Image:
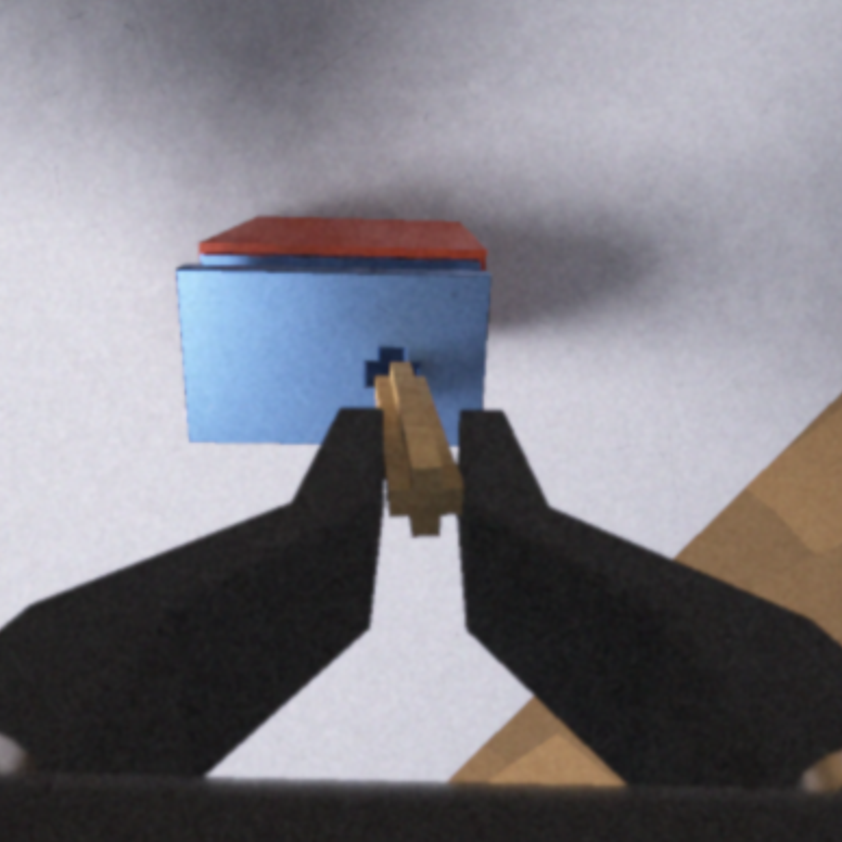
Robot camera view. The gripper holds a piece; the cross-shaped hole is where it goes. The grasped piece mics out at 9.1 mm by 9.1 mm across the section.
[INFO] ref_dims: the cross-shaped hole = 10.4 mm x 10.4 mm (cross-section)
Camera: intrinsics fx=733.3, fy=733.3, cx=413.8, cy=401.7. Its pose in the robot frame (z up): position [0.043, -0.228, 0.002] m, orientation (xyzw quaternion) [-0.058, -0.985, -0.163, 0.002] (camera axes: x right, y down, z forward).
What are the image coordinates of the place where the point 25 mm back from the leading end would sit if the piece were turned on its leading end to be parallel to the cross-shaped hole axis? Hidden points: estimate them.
(400, 434)
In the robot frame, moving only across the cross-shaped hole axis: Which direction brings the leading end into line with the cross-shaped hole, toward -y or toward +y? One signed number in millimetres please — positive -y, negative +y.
1
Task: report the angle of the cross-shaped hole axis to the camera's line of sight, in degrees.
17 degrees
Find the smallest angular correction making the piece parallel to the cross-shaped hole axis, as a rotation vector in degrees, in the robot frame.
[-1, 3, 0]
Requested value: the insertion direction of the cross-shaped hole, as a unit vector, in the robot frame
[0.00, 0.00, -1.00]
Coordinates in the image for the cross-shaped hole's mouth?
(392, 374)
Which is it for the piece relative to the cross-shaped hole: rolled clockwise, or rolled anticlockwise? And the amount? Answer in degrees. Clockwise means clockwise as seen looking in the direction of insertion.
anticlockwise, 1 degree
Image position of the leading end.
(399, 385)
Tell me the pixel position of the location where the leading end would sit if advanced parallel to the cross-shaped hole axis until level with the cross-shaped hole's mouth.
(399, 377)
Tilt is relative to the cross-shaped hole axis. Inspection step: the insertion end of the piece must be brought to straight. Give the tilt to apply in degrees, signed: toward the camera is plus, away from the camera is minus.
2°
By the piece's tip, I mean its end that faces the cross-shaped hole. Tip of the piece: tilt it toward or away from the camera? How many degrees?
Toward, 2°
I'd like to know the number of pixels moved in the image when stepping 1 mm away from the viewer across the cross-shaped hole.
5.0
